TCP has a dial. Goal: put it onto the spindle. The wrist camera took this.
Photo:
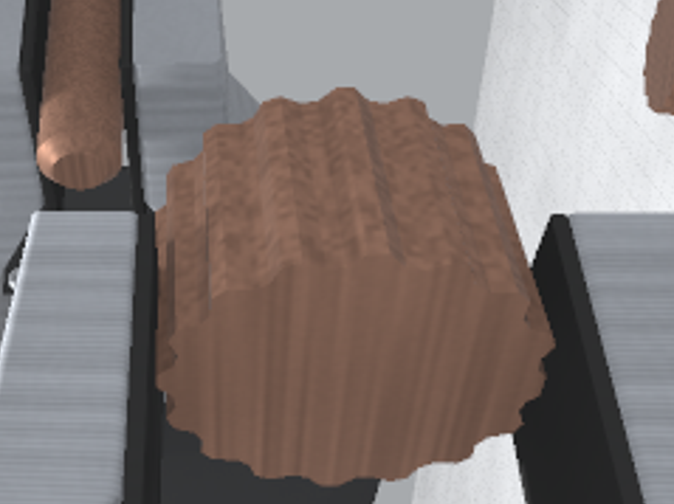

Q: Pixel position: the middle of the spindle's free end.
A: (79, 171)

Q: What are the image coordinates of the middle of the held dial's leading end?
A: (324, 217)

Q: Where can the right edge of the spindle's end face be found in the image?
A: (106, 170)

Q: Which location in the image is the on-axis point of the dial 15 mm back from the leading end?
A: (346, 353)

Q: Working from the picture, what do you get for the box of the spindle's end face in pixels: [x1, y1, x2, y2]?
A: [51, 153, 106, 189]

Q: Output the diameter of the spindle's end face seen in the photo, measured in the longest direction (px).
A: 55 px

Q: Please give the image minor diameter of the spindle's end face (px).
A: 36 px

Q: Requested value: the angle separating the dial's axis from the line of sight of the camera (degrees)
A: 47 degrees

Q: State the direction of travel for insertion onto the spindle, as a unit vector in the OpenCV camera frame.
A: [0.04, -0.75, 0.66]

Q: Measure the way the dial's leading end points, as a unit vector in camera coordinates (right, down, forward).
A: [0.04, -0.68, 0.73]

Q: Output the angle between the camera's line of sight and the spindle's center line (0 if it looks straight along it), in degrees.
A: 49 degrees

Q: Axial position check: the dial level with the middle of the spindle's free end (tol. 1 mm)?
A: no

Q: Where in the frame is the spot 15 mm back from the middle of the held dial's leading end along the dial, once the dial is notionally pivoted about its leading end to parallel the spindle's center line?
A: (344, 362)

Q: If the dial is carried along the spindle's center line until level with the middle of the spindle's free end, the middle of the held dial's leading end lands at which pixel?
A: (315, 151)

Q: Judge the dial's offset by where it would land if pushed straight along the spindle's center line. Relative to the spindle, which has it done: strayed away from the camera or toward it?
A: toward

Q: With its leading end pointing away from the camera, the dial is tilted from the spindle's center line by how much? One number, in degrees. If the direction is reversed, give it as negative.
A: 5

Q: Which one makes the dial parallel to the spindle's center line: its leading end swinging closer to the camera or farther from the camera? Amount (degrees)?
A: closer, 5 degrees
